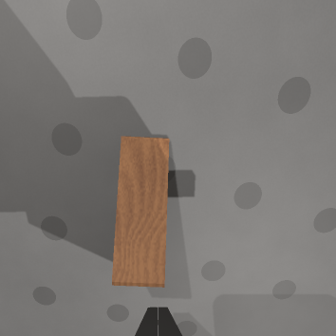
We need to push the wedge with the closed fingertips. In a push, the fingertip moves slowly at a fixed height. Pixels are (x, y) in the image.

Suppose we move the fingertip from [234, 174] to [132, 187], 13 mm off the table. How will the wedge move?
It slides, and turns counterclockwise by about 40° (seen from above).
